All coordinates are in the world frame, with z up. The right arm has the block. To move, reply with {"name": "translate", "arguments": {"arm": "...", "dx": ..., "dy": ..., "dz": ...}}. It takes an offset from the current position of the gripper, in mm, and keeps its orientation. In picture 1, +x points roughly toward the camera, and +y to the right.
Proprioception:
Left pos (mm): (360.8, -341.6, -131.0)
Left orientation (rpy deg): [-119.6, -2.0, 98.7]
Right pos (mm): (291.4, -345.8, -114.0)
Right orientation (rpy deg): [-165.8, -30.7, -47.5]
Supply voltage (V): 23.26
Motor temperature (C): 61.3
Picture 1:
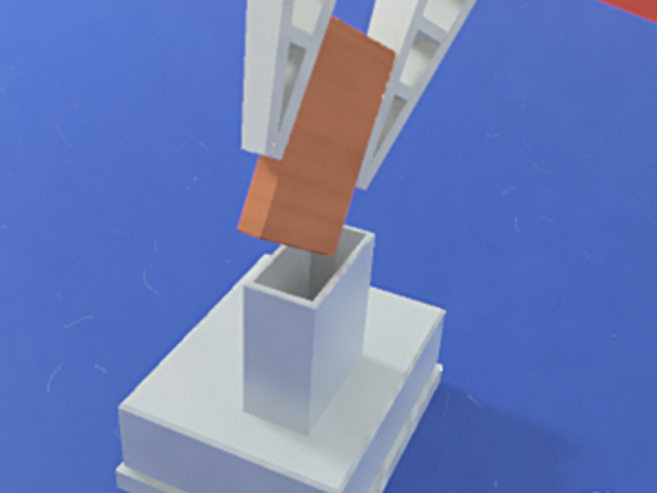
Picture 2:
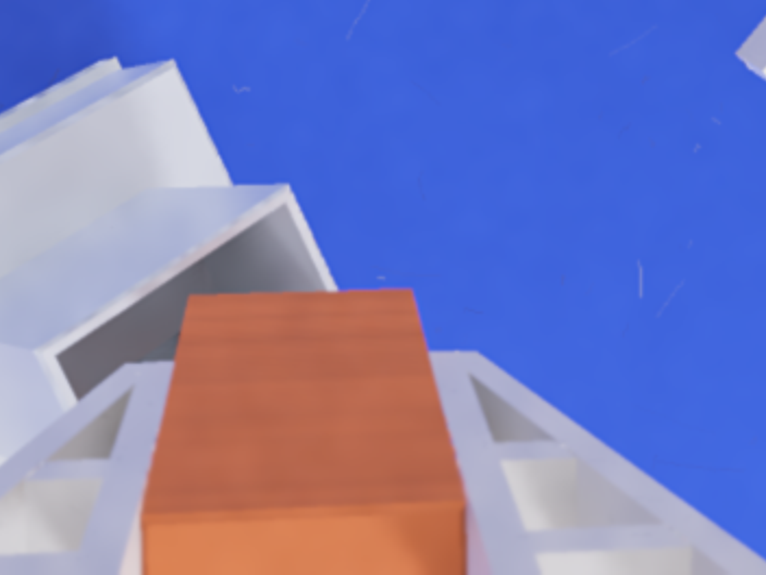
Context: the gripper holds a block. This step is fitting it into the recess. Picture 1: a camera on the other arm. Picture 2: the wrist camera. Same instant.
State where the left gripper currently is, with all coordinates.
(360.8, -341.6, -131.0)
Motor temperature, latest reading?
61.3 C
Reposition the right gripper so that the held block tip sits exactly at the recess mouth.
{"name": "translate", "arguments": {"arm": "right", "dx": -5.2, "dy": 4.7, "dz": -5.8}}
